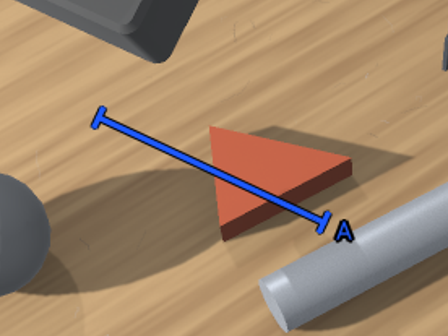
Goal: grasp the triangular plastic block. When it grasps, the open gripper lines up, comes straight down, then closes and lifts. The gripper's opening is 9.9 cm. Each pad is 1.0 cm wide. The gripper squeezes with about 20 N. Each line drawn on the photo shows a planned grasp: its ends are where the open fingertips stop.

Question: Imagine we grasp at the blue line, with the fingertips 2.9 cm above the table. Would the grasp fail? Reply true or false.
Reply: true
